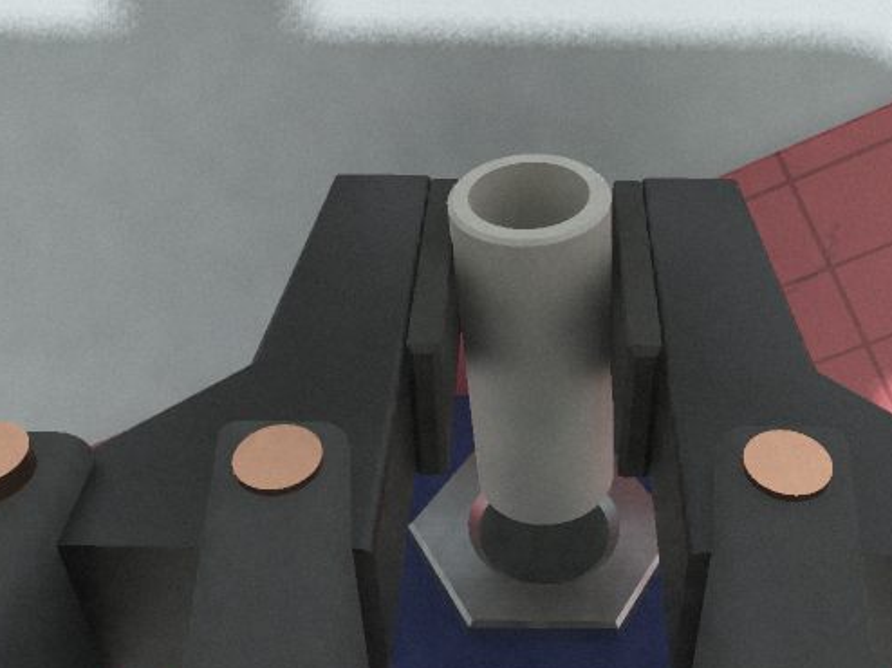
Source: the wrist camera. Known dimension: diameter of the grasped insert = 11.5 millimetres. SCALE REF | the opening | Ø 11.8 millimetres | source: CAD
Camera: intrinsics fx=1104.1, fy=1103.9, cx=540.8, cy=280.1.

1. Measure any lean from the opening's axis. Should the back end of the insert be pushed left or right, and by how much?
Right, 3°
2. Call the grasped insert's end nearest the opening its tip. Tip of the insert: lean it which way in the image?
Left
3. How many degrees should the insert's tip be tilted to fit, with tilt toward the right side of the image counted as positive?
-3°
